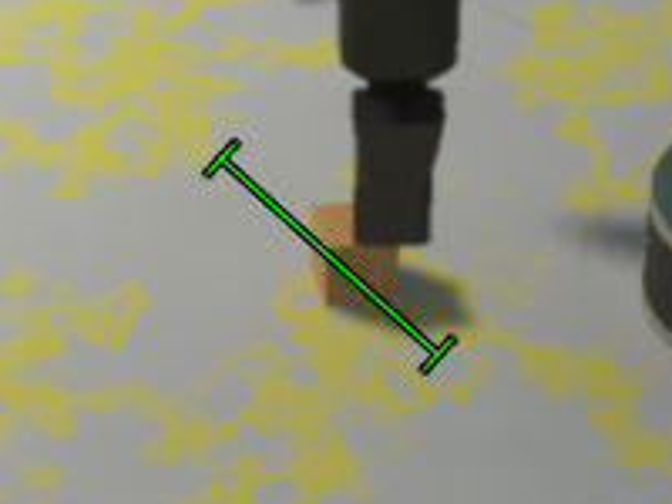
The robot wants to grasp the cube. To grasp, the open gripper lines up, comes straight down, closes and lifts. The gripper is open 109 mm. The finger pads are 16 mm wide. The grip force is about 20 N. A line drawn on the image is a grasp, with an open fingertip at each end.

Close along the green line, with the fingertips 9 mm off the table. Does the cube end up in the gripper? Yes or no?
Yes
